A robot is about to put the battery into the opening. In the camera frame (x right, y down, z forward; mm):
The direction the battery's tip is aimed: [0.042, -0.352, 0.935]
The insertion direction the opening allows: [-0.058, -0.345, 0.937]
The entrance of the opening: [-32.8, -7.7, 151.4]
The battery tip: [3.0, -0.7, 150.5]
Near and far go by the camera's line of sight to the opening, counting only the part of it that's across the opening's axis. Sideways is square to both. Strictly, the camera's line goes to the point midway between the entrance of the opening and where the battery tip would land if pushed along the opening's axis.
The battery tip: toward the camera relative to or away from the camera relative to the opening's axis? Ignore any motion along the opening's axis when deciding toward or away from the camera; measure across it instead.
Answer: away
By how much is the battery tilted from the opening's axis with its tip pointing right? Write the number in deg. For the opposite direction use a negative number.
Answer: +6
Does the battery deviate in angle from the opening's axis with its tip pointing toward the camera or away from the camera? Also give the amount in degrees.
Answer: toward, 1°
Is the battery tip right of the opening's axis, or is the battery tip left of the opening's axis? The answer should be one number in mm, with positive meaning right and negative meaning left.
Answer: +36.1
